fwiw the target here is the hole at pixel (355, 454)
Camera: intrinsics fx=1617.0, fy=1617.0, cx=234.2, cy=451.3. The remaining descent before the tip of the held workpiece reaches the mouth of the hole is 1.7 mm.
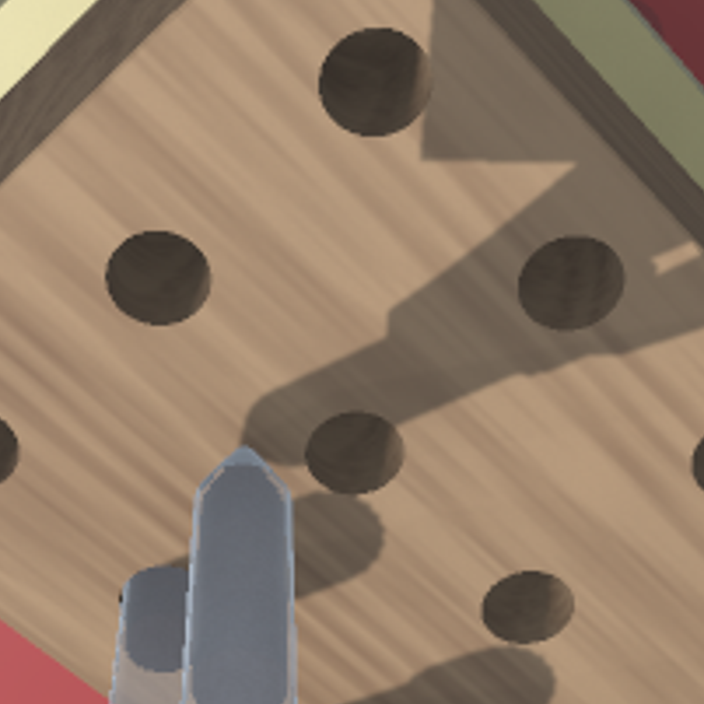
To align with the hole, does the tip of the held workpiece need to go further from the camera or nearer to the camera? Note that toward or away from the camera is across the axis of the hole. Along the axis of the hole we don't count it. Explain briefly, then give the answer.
Tip at x=243, y=456, hole at x=355, y=454
Gap along the axis ≈ 1.7 mm
Pushed straight in, it lands at x=244, y=449
Its miss has a component of 8.5 px nearer to the camera
Scale that way ≈ 6.61 px/mm
Offset = 8.5 / 6.61 = 1.3 mm
Answer: further
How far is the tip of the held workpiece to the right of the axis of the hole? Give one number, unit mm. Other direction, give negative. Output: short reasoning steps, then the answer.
Tip at x=243, y=456, hole at x=355, y=454
Gap along the axis ≈ 1.7 mm
Pushed straight in, it lands at x=244, y=449
Its miss has a component of 110.7 px to the left
Scale that way ≈ 7.9 px/mm
Offset = 110.7 / 7.9 = 14.0 mm
Answer: -14.0
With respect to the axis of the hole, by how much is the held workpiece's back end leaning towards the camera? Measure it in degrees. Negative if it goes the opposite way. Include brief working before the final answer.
Tip at x=243, y=456
30 mm back along its center line: x=240, y=605
If it were straight, that would be at x=240, y=605
The difference has a component of 0.0 px nearer to the camera
At about 7.13 px/mm, that's 0.0 / 7.13 = 0.0 mm
Its back end leans asin(0.0 / 30) = 0° that way
Answer: 0
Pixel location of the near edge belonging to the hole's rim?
x=354, y=411
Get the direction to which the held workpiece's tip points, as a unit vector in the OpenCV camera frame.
[0.02, -0.55, 0.84]
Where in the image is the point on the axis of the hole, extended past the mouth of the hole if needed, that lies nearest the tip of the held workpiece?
x=355, y=461
